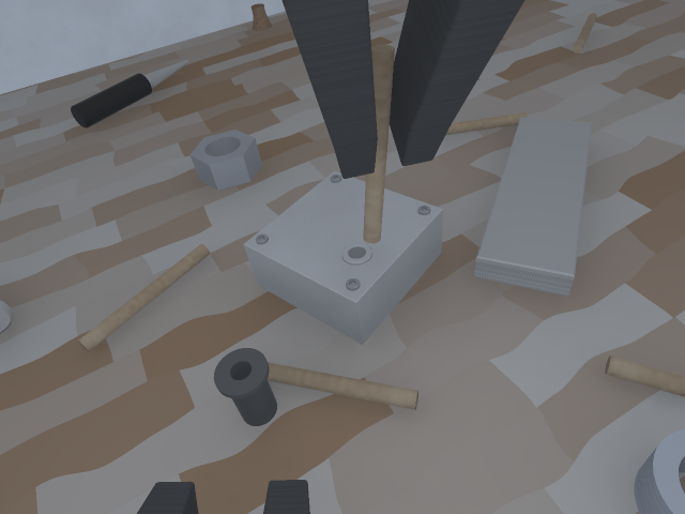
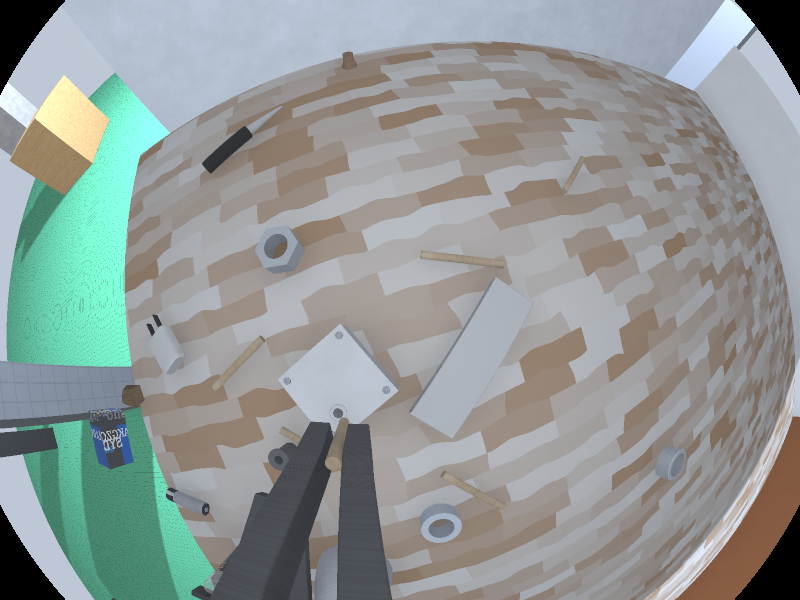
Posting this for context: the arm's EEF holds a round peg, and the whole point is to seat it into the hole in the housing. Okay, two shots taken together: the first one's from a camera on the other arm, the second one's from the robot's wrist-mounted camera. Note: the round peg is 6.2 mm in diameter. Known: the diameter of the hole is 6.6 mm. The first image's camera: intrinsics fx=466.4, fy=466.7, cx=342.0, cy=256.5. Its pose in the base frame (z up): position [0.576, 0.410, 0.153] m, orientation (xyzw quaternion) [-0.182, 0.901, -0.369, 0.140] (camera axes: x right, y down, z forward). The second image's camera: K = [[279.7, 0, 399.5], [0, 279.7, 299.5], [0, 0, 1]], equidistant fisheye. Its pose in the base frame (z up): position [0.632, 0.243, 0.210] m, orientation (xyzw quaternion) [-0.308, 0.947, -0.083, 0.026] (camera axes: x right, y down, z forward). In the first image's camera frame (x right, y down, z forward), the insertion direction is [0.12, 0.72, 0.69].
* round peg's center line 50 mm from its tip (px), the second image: (336, 450)
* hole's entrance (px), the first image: (356, 251)
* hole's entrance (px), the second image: (338, 413)
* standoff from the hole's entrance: 8.4 mm
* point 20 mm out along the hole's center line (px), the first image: (351, 209)
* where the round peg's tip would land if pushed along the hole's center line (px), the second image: (346, 419)
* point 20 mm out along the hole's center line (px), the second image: (330, 421)
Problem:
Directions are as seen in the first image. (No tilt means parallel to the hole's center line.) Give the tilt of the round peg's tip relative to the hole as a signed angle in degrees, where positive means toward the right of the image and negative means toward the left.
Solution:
-6.9°
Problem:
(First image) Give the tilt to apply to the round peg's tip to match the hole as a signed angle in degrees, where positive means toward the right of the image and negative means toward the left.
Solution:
+6.9°
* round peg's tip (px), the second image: (344, 422)
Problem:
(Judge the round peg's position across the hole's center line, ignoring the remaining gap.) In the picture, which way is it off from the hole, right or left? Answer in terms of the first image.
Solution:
right
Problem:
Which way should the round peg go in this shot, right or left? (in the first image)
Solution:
It should go left.
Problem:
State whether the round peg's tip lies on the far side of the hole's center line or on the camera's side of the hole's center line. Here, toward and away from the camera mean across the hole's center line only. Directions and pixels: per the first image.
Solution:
camera's side
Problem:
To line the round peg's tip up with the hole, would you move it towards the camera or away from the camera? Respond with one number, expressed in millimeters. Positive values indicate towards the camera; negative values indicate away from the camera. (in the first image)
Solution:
-2.6
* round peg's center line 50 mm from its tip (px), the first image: (379, 102)
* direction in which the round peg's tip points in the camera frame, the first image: [0.00, 0.73, 0.68]
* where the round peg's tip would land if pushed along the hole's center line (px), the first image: (373, 254)
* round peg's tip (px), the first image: (372, 237)
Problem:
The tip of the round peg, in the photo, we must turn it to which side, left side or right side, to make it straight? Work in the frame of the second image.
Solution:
right
